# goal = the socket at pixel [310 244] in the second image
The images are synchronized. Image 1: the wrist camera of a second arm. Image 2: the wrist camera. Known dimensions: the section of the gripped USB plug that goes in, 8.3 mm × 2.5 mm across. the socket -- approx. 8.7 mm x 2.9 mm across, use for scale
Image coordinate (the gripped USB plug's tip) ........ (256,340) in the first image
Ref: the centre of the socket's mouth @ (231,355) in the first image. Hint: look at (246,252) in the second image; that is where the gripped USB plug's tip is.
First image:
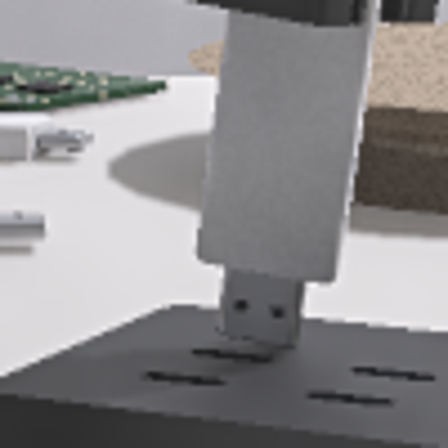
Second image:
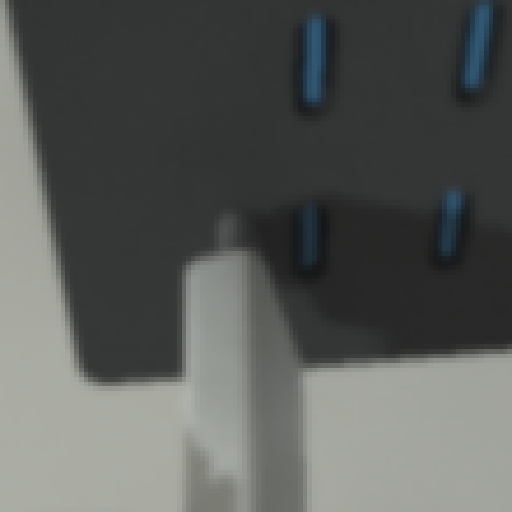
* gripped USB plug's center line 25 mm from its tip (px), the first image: (293,84)
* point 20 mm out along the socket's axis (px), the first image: (232,148)
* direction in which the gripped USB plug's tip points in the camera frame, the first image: [-0.16, 0.94, 0.31]
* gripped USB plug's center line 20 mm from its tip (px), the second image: (248,455)
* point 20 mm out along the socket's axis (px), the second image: (338,463)
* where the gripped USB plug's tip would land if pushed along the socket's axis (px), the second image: (246,246)
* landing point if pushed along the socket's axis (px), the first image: (256,346)
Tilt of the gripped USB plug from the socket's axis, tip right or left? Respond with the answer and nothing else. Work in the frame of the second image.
right
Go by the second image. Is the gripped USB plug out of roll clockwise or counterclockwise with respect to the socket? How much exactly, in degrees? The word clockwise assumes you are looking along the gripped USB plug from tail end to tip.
counterclockwise, 15.4 deg
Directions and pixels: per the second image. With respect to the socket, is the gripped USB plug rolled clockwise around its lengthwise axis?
no
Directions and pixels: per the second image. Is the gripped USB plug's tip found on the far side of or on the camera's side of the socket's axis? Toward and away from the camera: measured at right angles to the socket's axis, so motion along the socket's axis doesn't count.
camera's side
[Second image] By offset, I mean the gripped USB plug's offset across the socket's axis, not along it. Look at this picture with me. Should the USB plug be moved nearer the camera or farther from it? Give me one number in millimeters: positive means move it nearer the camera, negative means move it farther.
-1 mm
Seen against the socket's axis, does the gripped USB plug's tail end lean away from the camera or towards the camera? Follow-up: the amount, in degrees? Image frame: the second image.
towards, 6.7 deg
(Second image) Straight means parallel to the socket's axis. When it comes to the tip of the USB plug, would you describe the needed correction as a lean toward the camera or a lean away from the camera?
Toward
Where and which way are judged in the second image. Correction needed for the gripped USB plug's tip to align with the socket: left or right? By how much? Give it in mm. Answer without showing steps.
right, 5 mm
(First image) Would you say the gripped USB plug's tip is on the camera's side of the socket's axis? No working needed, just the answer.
no
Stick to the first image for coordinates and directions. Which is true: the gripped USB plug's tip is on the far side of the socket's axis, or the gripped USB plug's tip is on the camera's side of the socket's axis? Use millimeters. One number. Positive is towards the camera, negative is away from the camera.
-4
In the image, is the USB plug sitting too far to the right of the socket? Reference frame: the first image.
Yes
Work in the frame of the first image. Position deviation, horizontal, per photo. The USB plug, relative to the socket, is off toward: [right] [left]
Right
